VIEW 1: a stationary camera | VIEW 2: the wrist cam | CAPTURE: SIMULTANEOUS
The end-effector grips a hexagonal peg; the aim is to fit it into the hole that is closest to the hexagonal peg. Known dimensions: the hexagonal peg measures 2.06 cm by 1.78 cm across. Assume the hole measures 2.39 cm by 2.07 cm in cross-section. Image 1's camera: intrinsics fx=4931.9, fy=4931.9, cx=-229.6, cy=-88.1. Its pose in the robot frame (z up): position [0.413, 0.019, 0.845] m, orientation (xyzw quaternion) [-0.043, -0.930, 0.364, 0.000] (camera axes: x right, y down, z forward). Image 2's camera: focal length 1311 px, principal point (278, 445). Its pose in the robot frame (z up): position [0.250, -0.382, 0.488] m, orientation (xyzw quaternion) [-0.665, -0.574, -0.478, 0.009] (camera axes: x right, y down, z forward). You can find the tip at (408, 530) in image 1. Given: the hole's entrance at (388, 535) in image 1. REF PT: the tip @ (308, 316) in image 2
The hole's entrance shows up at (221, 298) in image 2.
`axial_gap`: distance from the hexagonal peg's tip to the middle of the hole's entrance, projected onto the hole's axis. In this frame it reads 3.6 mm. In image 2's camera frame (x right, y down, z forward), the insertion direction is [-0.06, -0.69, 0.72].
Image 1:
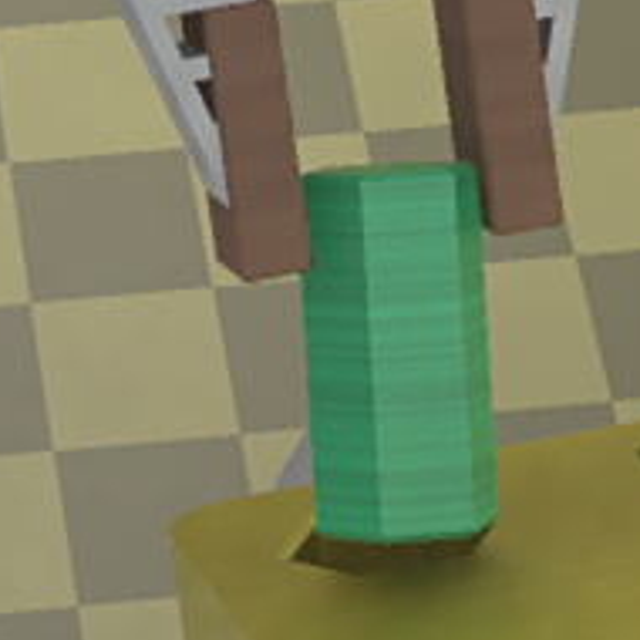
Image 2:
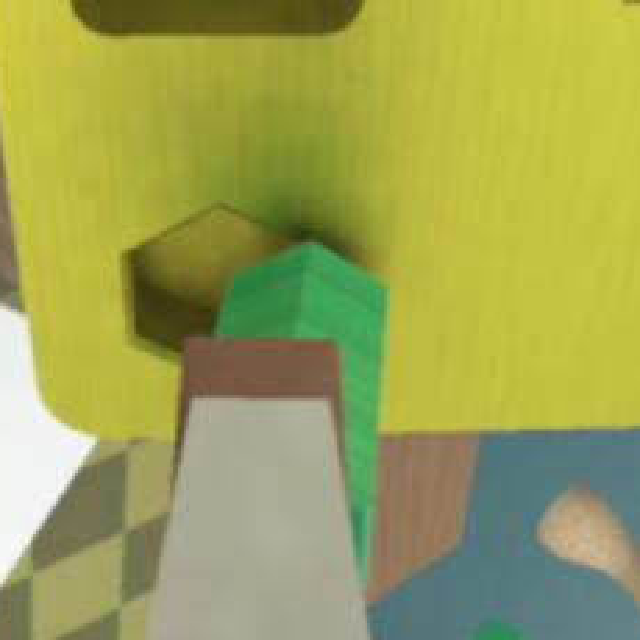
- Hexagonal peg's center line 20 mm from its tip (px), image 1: (397, 348)
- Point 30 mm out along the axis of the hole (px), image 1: (355, 277)
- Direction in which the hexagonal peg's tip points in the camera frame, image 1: [0.06, 1.00, 0.01]
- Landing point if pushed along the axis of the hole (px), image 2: (306, 297)
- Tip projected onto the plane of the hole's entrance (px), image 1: (412, 561)
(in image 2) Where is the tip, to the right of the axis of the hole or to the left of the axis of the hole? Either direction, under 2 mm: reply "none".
Right
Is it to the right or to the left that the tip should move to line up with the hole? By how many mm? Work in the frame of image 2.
Left, 9.9 mm
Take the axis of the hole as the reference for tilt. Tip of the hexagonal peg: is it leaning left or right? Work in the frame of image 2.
Right.
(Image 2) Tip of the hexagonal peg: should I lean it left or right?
Left.
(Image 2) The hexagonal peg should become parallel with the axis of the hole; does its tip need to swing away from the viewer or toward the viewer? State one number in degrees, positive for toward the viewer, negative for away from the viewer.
+7
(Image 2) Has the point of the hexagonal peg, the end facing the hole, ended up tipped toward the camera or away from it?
Away from it
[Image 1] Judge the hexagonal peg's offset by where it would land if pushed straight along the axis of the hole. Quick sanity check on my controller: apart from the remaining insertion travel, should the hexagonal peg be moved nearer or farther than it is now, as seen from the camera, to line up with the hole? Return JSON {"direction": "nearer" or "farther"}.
{"direction": "farther"}
